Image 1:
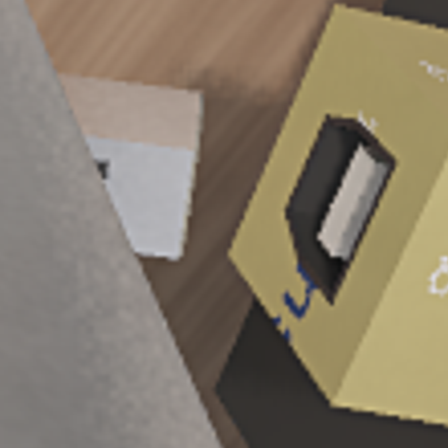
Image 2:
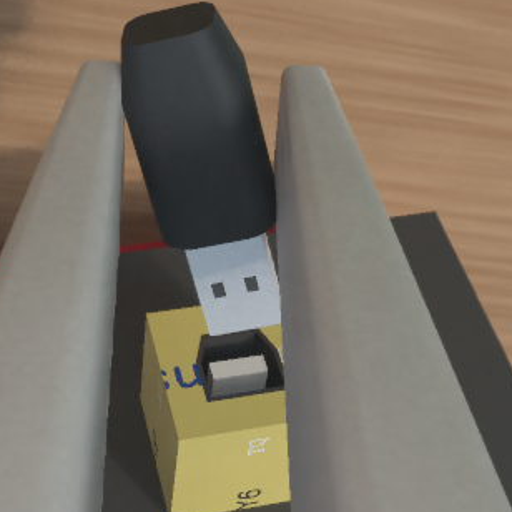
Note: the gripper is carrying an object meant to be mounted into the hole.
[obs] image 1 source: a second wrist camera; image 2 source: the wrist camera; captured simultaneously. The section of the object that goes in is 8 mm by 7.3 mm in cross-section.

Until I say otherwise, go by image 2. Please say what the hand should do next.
Tilt the object's back end 20 degrees right and 16 degrees to the near side, pivoting on its leading end. Roll it 14 degrees counterclockwise, as seen from its back end. Then slide it straight in.
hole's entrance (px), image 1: (334, 198)
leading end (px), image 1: (194, 167)
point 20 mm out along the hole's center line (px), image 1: (25, 135)
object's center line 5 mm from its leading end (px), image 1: (108, 155)
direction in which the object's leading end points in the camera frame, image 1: [0.97, 0.14, -0.19]
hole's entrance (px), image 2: (239, 362)
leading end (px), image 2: (247, 311)
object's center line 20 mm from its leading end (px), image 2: (203, 152)
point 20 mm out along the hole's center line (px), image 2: (257, 248)
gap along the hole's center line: 9 mm
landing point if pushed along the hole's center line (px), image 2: (239, 361)
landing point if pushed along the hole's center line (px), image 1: (333, 195)

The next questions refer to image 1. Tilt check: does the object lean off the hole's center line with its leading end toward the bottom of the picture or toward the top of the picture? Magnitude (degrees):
4 degrees up

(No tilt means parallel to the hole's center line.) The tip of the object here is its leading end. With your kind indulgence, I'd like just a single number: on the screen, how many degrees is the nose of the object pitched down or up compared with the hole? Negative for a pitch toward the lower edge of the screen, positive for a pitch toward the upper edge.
+4°
